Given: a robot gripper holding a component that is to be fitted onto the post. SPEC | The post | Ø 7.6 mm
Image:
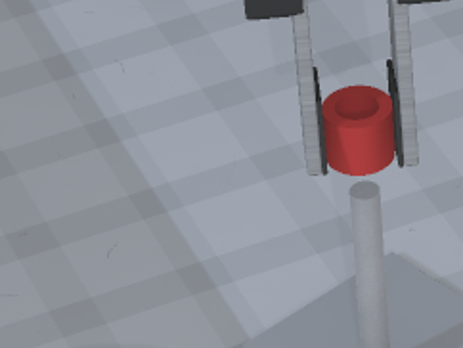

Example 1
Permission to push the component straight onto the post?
Yes. It's lined up and straight, so push it straight on.
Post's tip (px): [364, 190]
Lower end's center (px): [360, 155]
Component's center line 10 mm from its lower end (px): [358, 121]
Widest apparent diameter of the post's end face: 31 px
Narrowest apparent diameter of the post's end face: 19 px
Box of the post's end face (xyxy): [349, 180, 379, 199]
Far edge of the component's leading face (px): [358, 133]
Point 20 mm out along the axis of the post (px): [360, 124]
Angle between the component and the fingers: 14°
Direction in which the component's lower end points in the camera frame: [0.07, 0.68, 0.73]
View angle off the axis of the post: 52°
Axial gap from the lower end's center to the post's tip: 11 mm
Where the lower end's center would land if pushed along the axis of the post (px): [362, 190]
